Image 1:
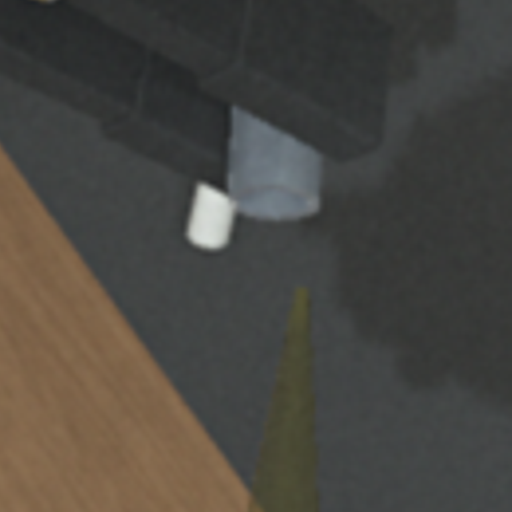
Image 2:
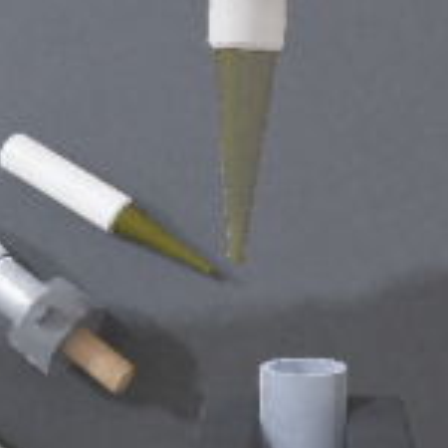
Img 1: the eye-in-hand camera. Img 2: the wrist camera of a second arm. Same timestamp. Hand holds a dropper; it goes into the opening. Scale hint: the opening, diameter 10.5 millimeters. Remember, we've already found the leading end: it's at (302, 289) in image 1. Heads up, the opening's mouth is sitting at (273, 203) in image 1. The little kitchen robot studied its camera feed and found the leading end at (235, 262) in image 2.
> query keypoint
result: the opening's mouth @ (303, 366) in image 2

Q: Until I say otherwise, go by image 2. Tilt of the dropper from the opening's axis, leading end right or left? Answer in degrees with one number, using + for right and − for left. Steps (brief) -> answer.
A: Leading end at (235, 262)
30 mm back along its center line: (244, 73)
If it were straight, that would be at (238, 73)
The difference has a component of 6.2 px right
At about 6.24 px/mm, that's 6.2 / 6.24 = 1.0 mm
Its rear end leans asin(1.0 / 30) = 2° that way, so its leading end points left
=> -2
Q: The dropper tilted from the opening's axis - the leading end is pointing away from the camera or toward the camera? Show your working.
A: If it were straight, the dropper would be seen about 83° from end-on
It's seen about 81° from end-on
Its rear end leans 83 - 81 = 2° toward the camera, so its leading end points away from the camera
=> away
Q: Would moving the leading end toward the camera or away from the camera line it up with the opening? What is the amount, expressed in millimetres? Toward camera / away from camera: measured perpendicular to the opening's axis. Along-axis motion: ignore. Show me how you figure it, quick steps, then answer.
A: Image 2: leading end at (235, 262), opening at (303, 366)
Image 1: leading end at (302, 289), opening at (273, 203)
Let g be the gap along the axis, d the offset away from image 2's camera, and s the offset to the right in image 2
s ≈ -11.0 mm
In image 2 it looks 15.7 mm out along the axis: 0.98 g + 0.21 d + 0.01 s = 15.7
In image 1 it looks 4.5 mm across the axis (right is positive): 0.78 d - 0.63 s = 4.5
Solving: g = 16.8 mm, d = -3.1 mm
=> away, 3.1 mm
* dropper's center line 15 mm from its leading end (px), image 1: (293, 395)
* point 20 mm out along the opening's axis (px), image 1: (268, 331)
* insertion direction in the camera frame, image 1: [0.01, -0.90, 0.43]
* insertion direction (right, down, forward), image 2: [-0.01, 0.99, -0.10]
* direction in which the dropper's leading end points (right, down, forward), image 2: [-0.04, 1.00, -0.06]
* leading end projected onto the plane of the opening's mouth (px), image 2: (234, 371)
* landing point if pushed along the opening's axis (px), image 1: (306, 177)
